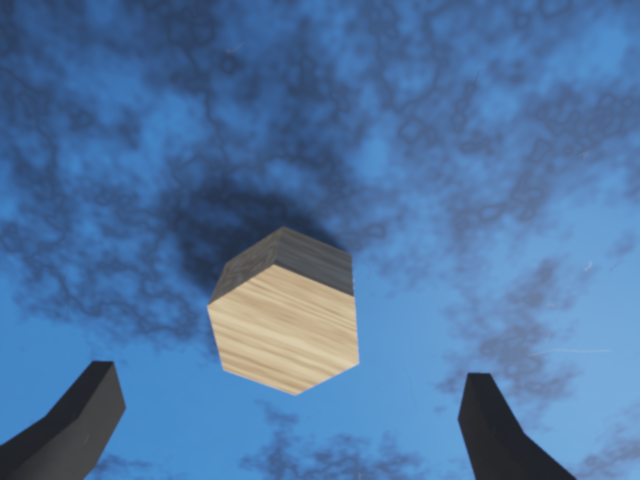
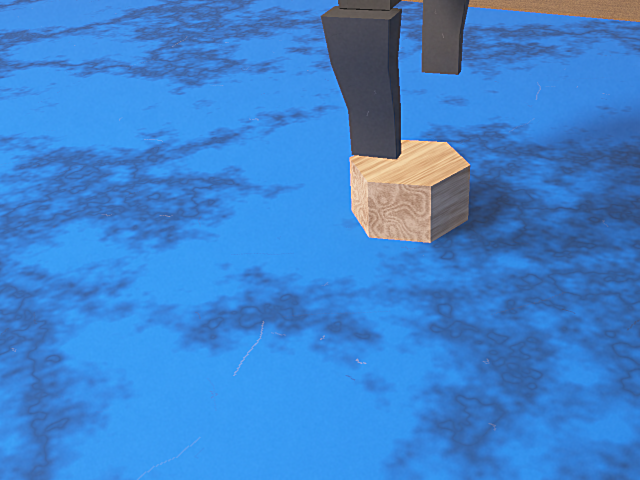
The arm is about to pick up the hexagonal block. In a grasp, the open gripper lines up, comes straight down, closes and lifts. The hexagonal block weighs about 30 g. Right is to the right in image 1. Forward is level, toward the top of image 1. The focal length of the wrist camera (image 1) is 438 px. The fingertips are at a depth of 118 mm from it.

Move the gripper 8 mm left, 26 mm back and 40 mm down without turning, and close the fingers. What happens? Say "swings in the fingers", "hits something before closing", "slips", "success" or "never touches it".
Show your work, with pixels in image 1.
Open fingertips: (159, 356) and (402, 363)
Their height above the table: 13 mm
Way in: clear.
The fingers overlap it by 14 mm from their tips.
They meet a corner or a slope.
That's too steep for friction to hold.
Answer: slips

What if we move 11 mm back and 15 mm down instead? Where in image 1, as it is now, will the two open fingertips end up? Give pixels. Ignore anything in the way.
(148, 375) and (444, 384)

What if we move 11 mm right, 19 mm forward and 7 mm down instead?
(158, 313) and (508, 323)
